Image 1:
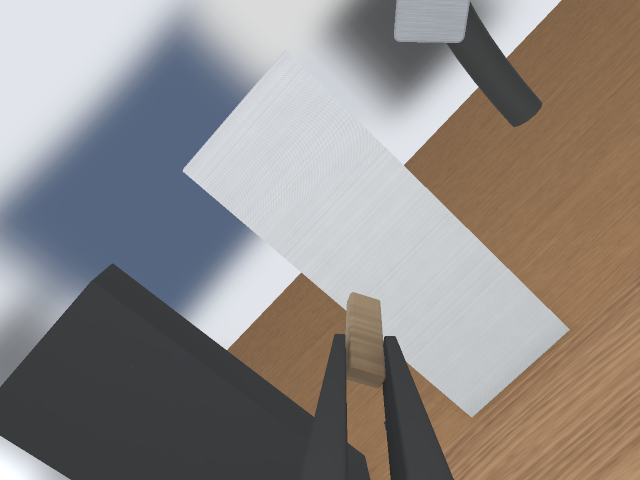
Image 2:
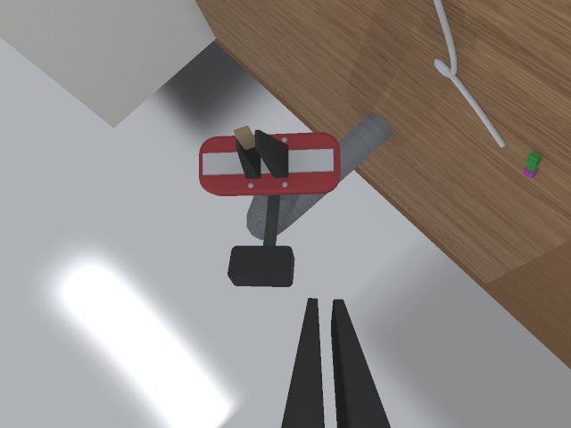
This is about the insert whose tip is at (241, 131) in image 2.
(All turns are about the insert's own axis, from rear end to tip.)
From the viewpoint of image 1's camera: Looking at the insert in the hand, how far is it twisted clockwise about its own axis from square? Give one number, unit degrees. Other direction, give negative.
16
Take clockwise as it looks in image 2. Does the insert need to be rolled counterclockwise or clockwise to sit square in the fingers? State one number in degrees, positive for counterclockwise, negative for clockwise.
-16
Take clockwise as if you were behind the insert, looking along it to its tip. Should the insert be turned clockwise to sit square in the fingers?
no
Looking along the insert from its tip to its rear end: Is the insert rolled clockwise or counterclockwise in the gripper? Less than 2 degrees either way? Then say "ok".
counterclockwise
